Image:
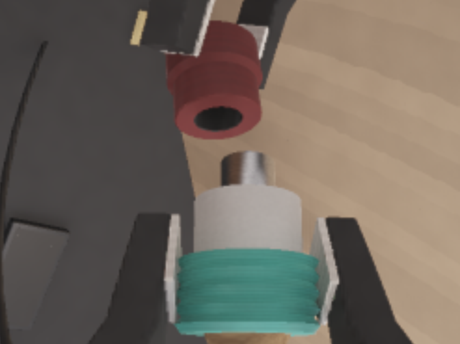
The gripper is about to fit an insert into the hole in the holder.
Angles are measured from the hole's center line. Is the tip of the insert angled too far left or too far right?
Too far right

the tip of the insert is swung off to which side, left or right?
right

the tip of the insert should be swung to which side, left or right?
left

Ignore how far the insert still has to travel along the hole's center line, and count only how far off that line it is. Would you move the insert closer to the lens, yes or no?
No

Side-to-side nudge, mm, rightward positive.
-5.5 mm

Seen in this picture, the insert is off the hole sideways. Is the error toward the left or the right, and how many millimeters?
Toward the right, 5.5 mm

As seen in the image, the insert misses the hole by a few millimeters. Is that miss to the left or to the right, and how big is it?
To the right, 5.5 mm

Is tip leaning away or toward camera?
toward

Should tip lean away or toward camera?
away

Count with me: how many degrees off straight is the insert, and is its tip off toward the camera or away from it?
2.4 degrees, toward the camera.
